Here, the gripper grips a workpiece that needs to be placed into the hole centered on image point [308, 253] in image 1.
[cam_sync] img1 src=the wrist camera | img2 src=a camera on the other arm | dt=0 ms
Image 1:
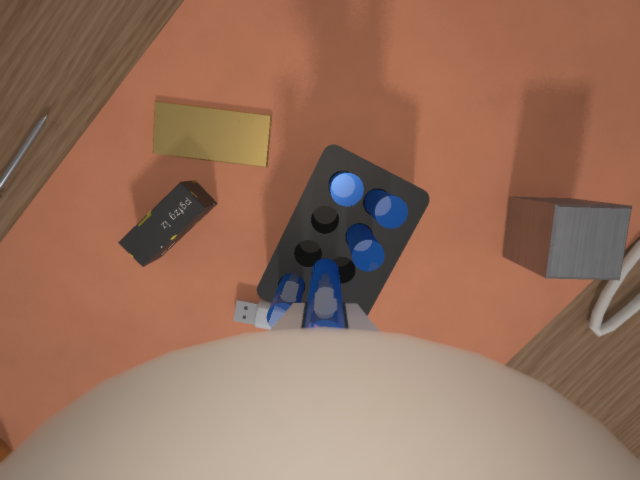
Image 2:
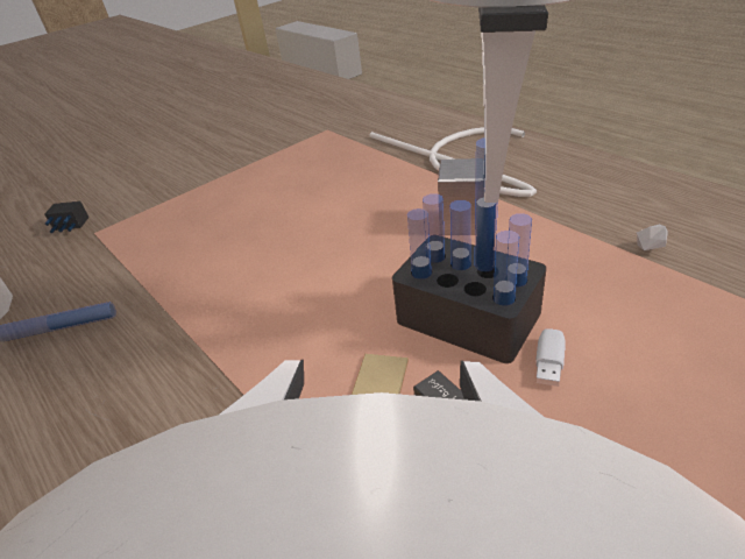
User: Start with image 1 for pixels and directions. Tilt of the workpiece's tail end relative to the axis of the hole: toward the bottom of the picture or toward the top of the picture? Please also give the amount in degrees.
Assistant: 0°
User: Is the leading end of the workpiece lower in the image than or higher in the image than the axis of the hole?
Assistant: Lower
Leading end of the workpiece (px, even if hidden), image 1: [325, 270]
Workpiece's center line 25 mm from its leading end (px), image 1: [325, 287]
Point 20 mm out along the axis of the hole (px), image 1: [305, 263]
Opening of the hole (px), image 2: [475, 288]
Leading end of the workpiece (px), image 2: [484, 265]
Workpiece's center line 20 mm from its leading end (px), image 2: [485, 236]
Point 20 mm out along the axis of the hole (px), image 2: [475, 260]
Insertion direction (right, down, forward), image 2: [0.10, 0.76, 0.64]
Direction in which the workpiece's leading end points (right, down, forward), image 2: [0.10, 0.76, 0.64]
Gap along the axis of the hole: 10.2 mm
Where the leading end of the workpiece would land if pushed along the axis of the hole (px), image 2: [484, 279]
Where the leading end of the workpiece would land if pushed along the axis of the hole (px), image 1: [325, 265]
